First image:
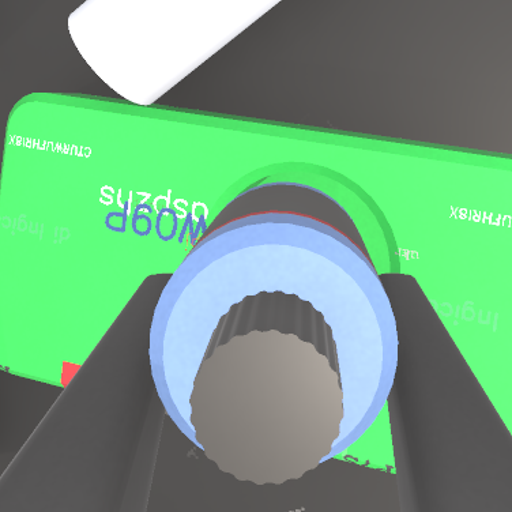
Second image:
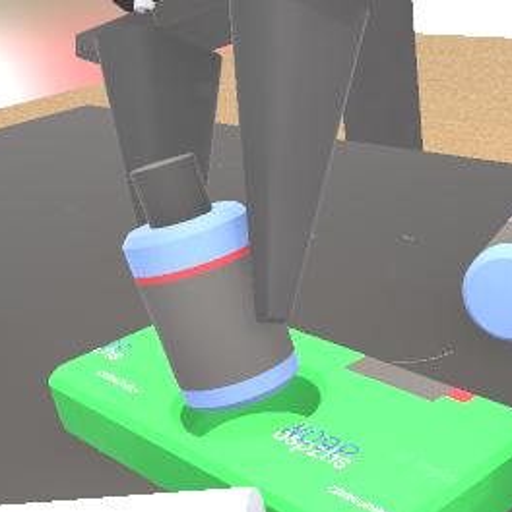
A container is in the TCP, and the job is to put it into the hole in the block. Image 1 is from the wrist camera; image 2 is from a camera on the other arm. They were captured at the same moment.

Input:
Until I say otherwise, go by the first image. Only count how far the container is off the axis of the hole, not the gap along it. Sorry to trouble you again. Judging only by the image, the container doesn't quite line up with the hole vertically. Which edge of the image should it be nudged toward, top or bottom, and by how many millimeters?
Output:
Bottom, 1.8 mm
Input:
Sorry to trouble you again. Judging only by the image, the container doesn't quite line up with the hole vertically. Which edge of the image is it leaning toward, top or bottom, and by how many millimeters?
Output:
Top, 1.8 mm
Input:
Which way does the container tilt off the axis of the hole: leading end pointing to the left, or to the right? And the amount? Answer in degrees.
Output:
13 deg left
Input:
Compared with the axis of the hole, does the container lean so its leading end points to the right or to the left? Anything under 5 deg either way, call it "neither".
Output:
Left
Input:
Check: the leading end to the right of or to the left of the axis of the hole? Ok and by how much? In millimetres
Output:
1.2 mm left
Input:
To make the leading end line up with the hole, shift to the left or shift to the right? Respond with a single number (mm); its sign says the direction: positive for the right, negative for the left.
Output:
1.2
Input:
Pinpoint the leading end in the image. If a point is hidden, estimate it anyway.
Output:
x=283, y=260
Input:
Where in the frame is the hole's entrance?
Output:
x=295, y=265
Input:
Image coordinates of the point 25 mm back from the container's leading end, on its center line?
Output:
x=278, y=306
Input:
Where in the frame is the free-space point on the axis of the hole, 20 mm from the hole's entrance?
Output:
x=264, y=299
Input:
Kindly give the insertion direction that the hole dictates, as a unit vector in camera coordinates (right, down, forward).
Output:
[0.22, 0.01, 0.97]
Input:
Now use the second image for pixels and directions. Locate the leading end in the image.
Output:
x=245, y=388
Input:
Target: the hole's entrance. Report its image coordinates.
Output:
x=249, y=397
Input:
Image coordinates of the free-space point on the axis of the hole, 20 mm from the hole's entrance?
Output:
x=234, y=322
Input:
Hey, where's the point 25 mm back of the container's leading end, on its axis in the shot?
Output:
x=208, y=288
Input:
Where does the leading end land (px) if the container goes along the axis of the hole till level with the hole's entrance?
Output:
x=247, y=402
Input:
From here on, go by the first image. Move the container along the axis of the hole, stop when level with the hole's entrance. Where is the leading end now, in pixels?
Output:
x=289, y=255
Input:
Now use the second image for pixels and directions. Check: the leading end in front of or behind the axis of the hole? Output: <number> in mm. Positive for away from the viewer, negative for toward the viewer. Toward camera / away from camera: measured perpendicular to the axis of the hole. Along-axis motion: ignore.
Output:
-2.1
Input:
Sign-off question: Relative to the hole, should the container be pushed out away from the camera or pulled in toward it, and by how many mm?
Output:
Out away from the camera, 2.1 mm
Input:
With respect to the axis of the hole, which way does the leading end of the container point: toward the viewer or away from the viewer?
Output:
Toward
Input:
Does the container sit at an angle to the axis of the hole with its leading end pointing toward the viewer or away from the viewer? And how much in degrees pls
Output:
10 deg toward
